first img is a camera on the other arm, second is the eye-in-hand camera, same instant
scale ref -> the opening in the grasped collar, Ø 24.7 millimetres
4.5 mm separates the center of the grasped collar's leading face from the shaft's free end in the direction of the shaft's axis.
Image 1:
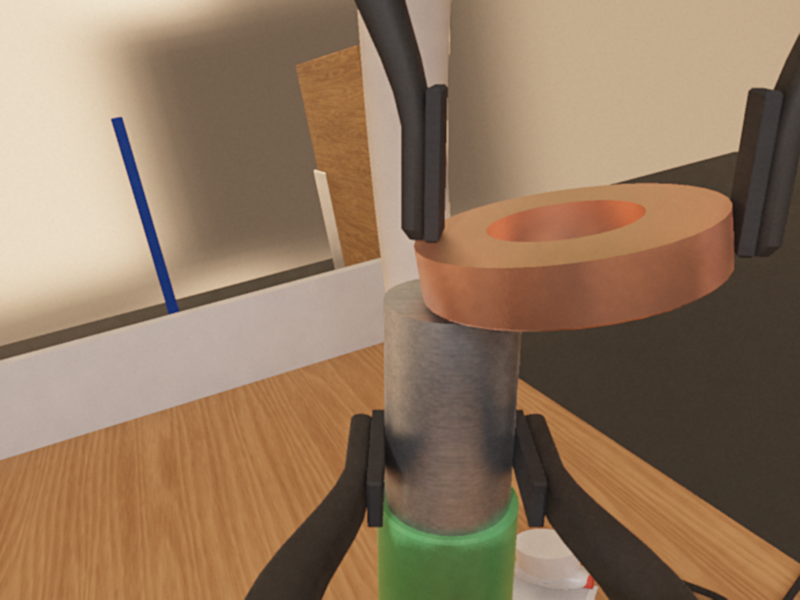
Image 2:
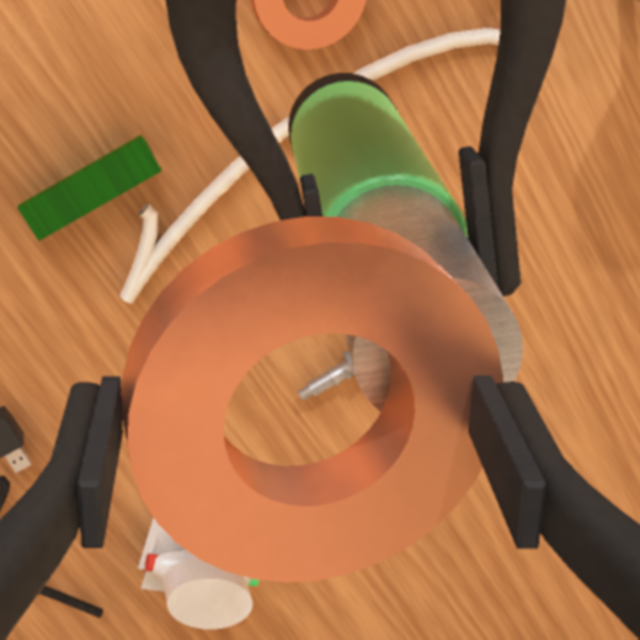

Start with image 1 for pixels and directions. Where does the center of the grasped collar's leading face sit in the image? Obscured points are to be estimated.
(569, 274)

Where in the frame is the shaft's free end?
(452, 298)

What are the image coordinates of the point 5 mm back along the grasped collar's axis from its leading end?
(566, 244)

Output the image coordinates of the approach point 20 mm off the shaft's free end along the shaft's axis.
(456, 177)

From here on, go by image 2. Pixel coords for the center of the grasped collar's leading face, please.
(302, 386)

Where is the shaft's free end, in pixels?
(437, 354)

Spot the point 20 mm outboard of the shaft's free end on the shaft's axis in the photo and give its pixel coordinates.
(470, 434)

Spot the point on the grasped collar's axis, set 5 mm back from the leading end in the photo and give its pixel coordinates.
(311, 405)

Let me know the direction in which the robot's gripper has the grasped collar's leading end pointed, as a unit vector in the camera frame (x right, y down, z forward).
[-0.16, -0.33, 0.93]

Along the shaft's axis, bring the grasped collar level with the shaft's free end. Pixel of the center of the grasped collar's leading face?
(299, 369)

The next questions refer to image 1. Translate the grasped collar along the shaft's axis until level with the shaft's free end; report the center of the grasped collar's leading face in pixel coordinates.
(567, 300)

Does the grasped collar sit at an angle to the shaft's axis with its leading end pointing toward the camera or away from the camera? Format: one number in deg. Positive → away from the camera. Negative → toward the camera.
0

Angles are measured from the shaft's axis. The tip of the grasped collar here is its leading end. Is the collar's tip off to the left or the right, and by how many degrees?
The right, 11°

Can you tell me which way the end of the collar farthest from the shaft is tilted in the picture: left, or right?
Left

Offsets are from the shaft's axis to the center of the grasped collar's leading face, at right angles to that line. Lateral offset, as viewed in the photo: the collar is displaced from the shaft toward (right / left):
Right

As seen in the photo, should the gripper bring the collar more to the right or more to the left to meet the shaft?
It should bring it more to the left.
